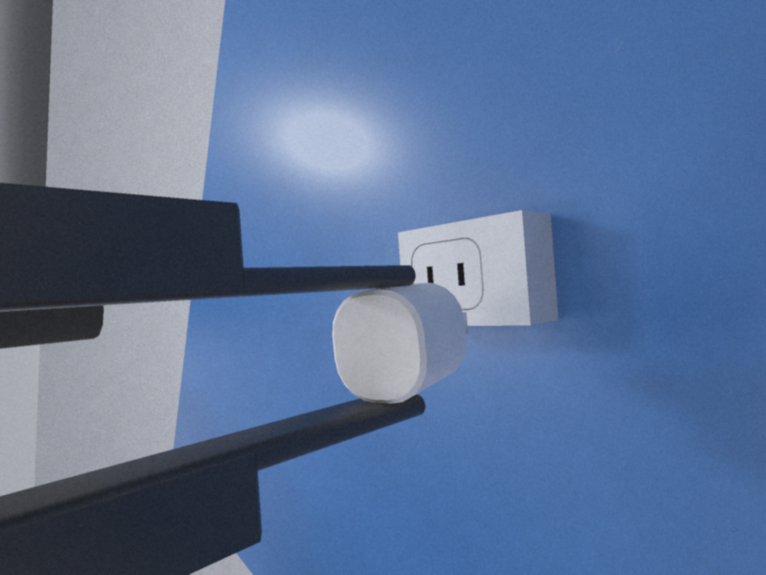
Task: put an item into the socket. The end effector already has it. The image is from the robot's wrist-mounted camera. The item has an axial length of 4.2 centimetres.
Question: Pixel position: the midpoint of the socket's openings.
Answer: [445, 275]
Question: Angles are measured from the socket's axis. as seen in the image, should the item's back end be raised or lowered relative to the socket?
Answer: it should be raised.
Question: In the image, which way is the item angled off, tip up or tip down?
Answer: Tip up
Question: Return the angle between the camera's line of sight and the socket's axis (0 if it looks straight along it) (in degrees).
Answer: 36.9
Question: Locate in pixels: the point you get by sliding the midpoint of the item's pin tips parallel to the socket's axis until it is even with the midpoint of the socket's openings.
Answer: [472, 319]
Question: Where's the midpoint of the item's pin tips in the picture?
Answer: [445, 323]
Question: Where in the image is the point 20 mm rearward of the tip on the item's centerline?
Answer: [416, 333]
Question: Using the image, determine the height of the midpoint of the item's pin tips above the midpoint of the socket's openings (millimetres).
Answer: 14.4
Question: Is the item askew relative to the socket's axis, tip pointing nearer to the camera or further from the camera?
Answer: Further
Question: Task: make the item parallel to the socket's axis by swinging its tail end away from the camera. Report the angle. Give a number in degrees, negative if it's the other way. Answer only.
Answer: 14.6
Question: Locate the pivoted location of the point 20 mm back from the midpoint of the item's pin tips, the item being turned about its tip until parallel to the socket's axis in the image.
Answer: [400, 330]
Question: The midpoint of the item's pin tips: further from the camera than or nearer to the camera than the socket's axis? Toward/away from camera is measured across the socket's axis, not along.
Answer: Nearer
